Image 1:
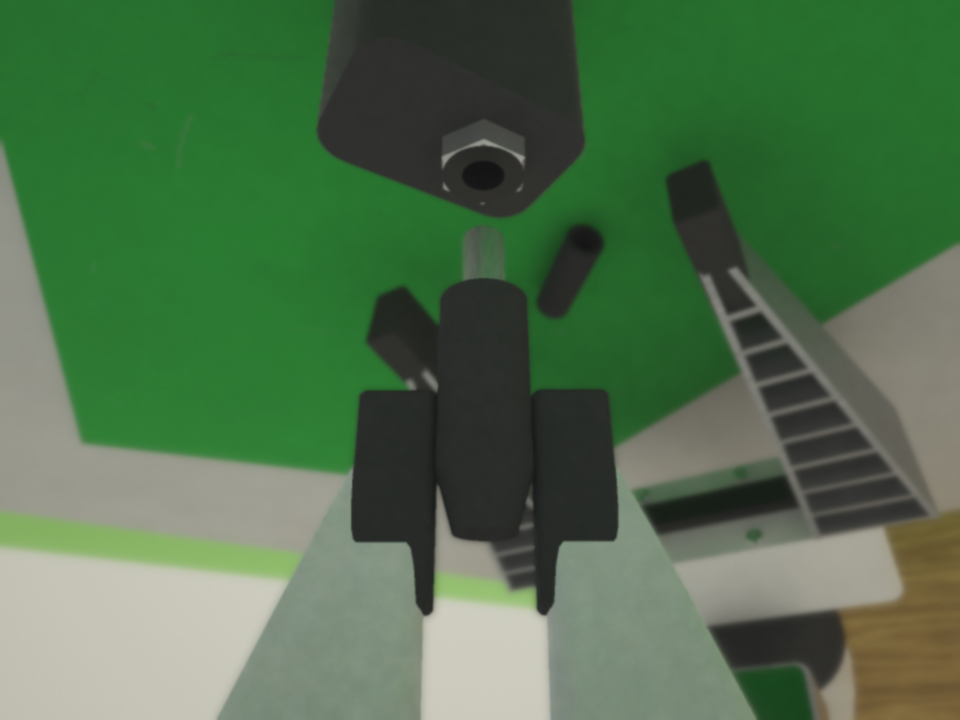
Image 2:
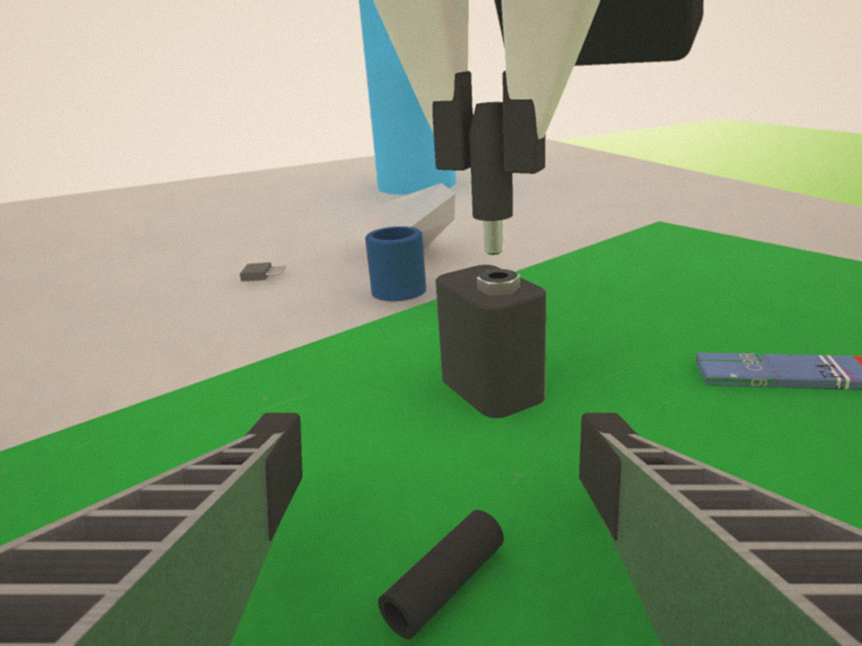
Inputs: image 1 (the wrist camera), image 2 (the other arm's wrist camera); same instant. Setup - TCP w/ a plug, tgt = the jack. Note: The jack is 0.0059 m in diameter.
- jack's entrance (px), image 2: (498, 275)
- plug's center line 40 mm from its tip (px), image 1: (484, 525)
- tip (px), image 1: (483, 234)
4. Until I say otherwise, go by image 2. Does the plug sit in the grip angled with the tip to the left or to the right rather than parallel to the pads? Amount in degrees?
0°
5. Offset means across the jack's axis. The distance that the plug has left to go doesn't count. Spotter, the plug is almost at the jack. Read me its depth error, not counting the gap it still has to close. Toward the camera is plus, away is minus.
+3 mm
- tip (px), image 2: (493, 252)
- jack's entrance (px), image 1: (483, 175)
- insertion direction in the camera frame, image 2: [0.07, 0.91, 0.41]
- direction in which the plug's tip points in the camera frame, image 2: [0.07, 0.91, 0.41]
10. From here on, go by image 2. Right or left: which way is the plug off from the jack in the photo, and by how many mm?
Left, 1 mm
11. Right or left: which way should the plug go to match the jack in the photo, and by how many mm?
Right, 1 mm
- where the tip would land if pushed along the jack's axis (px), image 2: (494, 278)
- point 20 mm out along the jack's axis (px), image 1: (483, 298)
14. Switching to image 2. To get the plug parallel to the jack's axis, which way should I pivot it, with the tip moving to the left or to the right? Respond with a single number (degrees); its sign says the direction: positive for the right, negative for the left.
0
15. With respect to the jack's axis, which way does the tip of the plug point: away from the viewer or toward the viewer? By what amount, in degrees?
0°
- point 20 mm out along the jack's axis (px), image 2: (496, 209)
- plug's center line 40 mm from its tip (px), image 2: (490, 107)
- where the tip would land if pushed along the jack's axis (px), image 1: (483, 189)
